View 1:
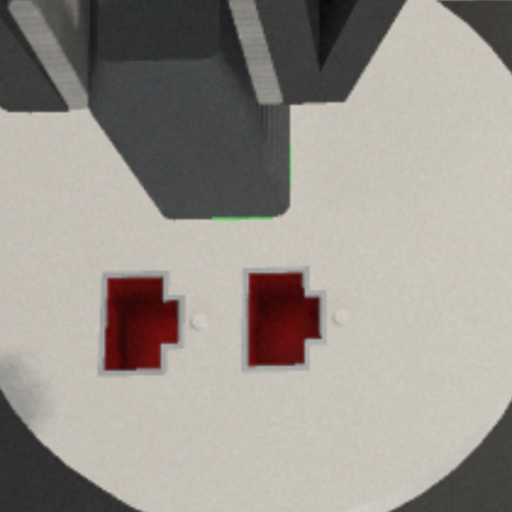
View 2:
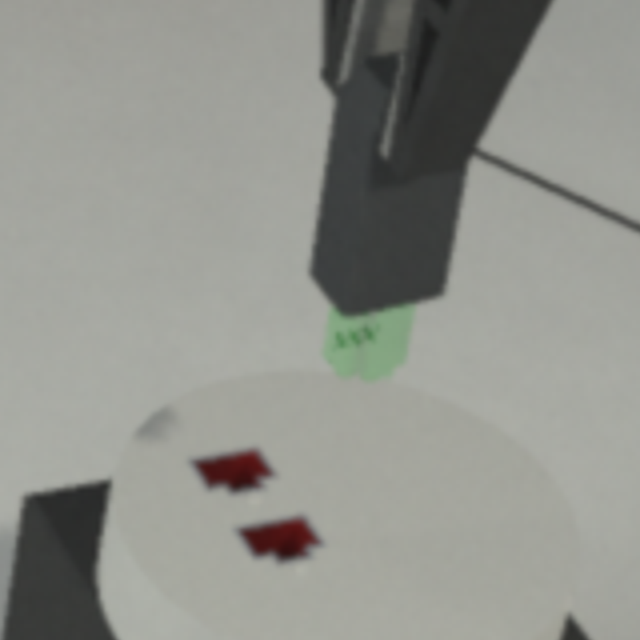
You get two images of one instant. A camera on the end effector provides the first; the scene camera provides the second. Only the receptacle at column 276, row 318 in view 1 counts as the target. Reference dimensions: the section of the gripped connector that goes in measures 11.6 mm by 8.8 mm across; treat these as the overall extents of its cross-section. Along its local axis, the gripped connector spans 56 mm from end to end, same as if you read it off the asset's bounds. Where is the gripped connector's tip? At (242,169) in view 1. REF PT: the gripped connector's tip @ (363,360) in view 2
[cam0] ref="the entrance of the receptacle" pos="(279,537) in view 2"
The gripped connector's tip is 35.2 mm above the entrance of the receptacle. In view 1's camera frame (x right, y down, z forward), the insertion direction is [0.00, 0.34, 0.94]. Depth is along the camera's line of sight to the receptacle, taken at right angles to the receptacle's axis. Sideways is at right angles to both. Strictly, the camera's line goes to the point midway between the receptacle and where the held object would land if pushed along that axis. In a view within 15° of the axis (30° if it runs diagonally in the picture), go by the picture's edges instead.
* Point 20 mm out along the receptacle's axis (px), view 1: (260,280)

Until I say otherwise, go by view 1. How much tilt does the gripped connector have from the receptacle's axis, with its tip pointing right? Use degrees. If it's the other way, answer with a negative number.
+1
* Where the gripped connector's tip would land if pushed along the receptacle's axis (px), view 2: (325,526)
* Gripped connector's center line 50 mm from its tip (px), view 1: (171,7)
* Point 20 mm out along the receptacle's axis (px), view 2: (299,444)
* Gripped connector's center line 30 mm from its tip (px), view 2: (389,208)
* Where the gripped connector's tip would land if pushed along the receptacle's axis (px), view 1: (272,253)

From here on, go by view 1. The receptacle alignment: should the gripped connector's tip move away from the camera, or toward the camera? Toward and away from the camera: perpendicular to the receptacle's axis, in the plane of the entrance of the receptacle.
Toward

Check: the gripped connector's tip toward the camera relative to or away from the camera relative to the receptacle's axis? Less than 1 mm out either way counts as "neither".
Away

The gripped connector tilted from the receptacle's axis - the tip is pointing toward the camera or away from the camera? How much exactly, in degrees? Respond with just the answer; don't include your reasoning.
Away, 3°

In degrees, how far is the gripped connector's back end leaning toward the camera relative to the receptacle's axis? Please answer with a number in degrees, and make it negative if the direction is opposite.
+3
